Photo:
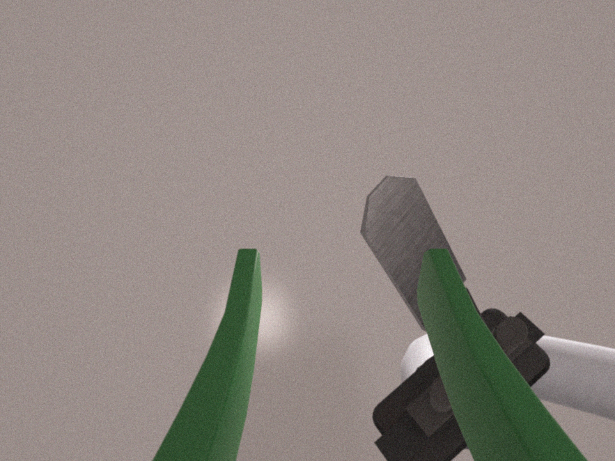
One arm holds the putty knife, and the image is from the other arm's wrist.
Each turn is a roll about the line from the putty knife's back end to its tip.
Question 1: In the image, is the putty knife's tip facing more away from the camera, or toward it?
toward

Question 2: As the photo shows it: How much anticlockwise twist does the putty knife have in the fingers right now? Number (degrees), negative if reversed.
14
